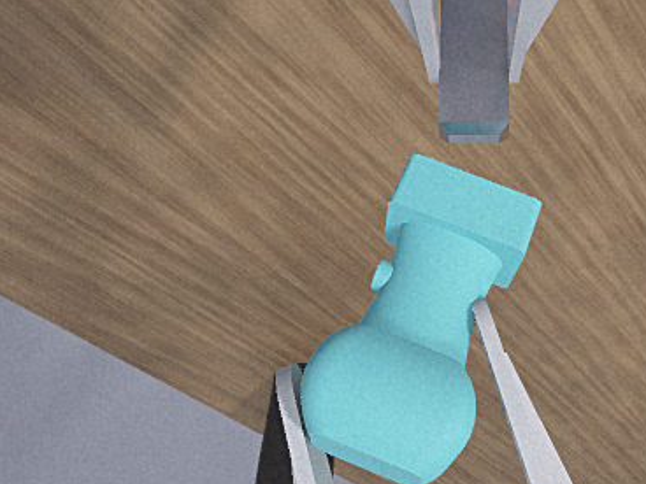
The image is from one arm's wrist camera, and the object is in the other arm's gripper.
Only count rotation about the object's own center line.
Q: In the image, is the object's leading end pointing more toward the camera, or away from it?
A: away

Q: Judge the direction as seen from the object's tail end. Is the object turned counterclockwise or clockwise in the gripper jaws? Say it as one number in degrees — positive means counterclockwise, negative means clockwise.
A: -15
